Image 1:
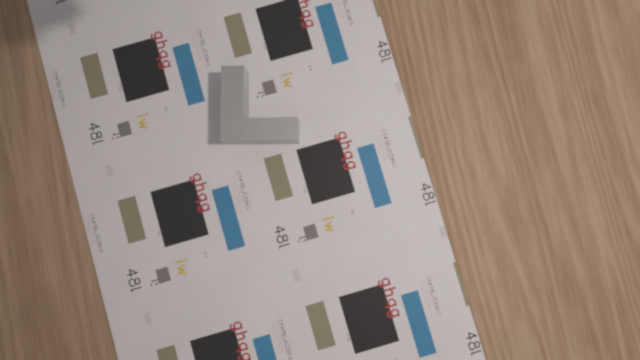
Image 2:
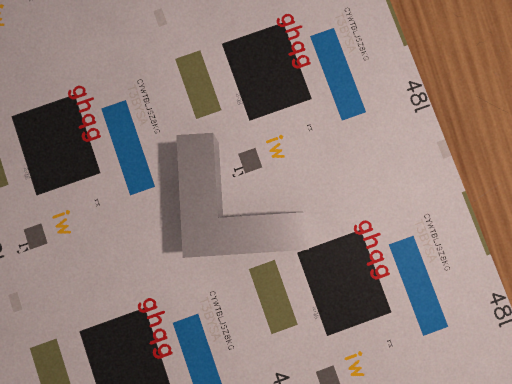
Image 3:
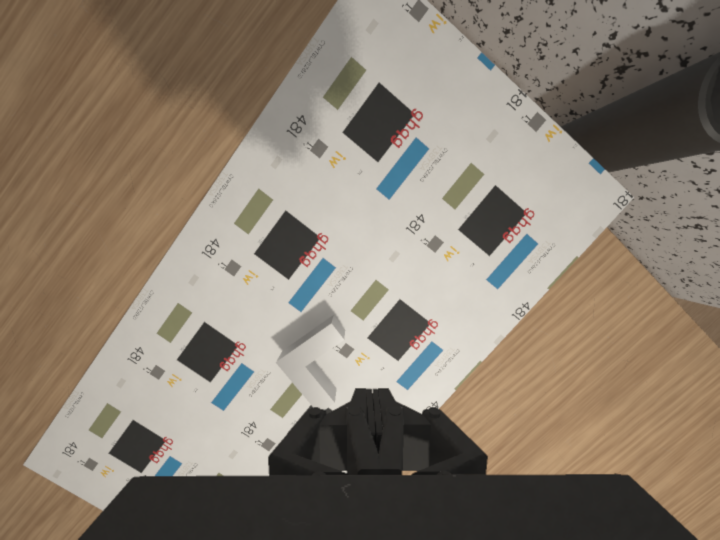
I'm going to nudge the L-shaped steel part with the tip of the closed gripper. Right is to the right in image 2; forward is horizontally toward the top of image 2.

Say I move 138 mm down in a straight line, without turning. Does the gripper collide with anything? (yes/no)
no
